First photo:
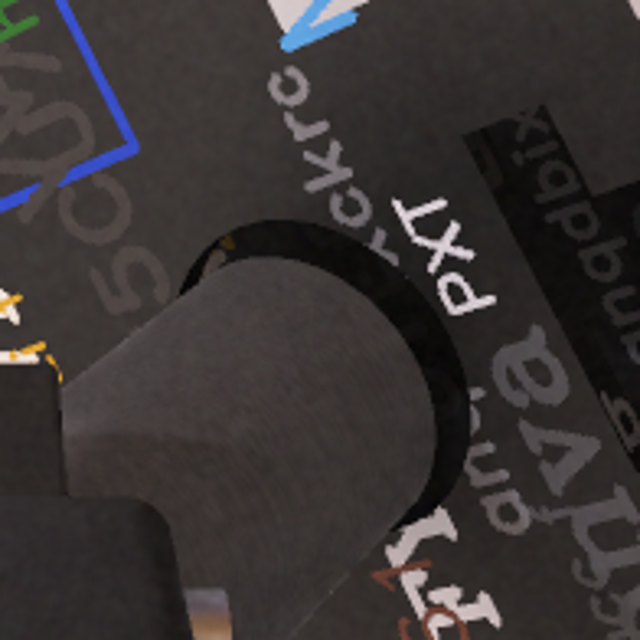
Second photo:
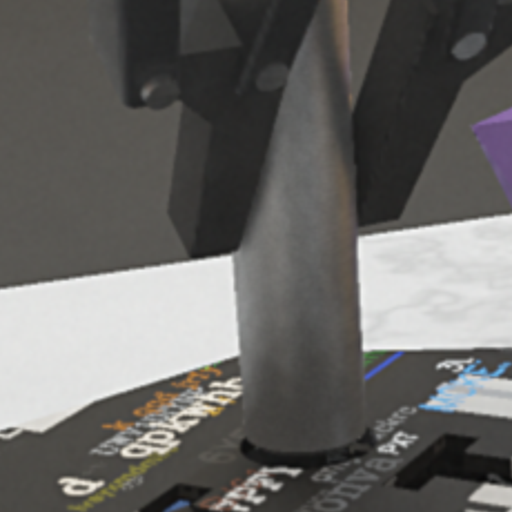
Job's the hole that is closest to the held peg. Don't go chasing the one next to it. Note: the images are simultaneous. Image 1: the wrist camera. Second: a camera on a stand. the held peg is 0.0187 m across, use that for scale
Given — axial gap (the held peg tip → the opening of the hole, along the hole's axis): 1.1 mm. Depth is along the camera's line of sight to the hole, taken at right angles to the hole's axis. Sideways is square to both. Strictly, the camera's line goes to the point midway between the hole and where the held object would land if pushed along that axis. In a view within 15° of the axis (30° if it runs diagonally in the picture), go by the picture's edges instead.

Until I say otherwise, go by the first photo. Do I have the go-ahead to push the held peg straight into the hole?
Yes. It's lined up and straight, so slide it straight in.
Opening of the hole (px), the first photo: [316, 377]
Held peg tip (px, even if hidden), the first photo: [308, 389]
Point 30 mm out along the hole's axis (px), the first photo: [54, 616]
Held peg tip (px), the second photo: [306, 436]
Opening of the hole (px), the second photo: [308, 442]
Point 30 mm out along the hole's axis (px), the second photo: [297, 253]
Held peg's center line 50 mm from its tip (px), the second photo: [286, 111]
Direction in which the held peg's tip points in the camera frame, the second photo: [0.08, 0.91, 0.40]
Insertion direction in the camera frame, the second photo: [0.08, 0.91, 0.40]
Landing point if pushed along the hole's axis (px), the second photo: [306, 442]
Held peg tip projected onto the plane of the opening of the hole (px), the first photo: [315, 381]
